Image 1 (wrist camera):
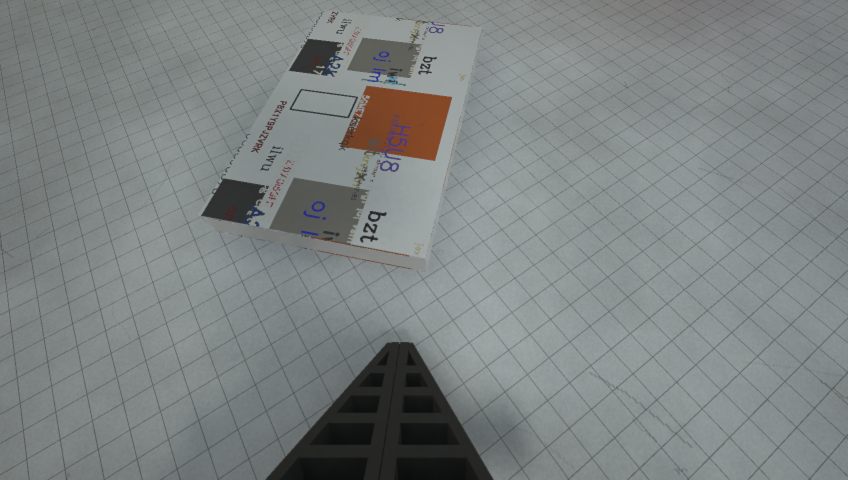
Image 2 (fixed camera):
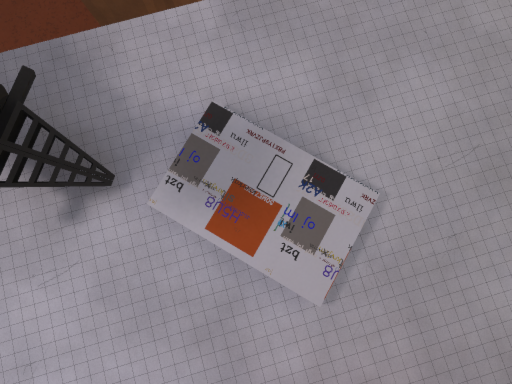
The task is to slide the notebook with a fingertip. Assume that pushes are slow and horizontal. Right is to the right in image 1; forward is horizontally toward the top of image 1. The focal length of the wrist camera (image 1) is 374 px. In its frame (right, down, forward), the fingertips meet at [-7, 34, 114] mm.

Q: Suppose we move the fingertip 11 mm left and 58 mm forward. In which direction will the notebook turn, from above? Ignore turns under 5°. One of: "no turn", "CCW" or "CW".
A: no turn
